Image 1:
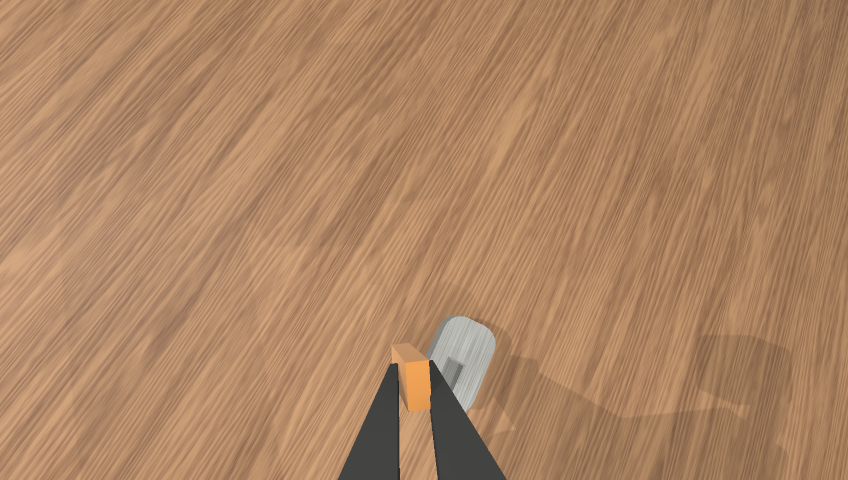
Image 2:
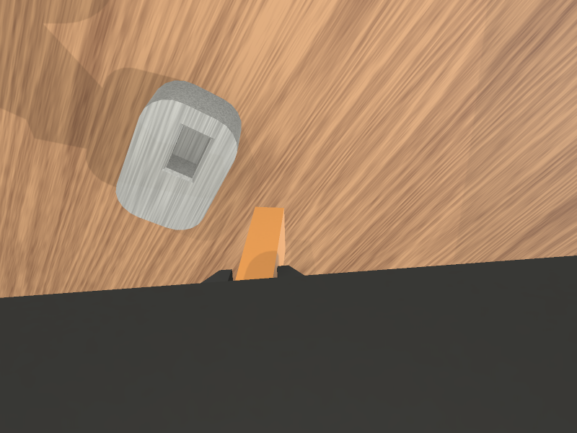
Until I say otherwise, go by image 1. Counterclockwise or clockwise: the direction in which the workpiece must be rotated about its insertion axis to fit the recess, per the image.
clockwise
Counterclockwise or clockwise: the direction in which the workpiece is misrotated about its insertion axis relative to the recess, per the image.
counterclockwise
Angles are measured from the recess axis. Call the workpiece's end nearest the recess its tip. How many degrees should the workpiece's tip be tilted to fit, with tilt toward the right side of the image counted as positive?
5.8°
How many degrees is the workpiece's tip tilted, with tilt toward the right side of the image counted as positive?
-5.8°
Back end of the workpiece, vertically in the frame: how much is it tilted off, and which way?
2.1°, down
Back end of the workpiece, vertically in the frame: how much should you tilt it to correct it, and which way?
2.1°, up
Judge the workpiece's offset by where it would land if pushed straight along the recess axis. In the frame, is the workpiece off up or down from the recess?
up
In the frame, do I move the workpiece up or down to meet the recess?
down
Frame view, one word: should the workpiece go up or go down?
down
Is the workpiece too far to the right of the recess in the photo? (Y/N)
N
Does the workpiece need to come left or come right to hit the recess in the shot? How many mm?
Right, 29.4 mm
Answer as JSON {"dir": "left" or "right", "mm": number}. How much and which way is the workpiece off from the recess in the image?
{"dir": "left", "mm": 29.4}
